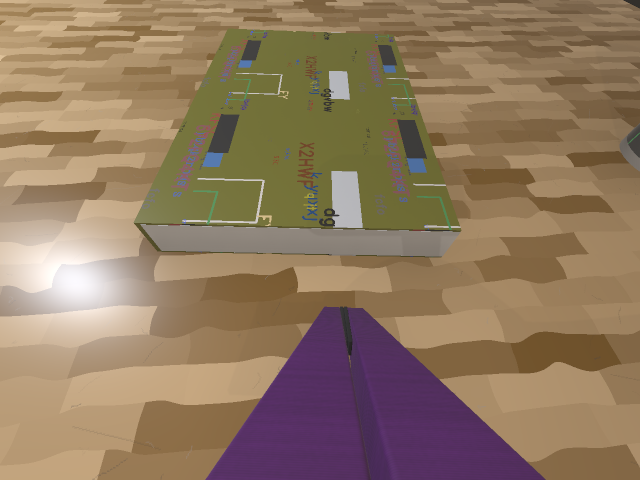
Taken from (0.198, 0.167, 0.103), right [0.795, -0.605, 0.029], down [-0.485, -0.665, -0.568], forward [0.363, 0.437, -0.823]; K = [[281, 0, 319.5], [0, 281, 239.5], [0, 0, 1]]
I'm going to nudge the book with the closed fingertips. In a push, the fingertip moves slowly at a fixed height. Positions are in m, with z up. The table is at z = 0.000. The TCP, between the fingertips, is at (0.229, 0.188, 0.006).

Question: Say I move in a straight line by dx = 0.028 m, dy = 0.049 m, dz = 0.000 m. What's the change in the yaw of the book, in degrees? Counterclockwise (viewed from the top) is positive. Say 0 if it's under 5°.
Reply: 0

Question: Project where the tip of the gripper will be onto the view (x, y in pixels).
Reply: (322, 197)

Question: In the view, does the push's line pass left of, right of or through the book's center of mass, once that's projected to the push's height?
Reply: Through it

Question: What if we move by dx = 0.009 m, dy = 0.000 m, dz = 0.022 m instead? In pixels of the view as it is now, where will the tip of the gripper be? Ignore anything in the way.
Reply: (373, 269)

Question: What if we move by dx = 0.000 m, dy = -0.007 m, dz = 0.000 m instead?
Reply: (355, 327)
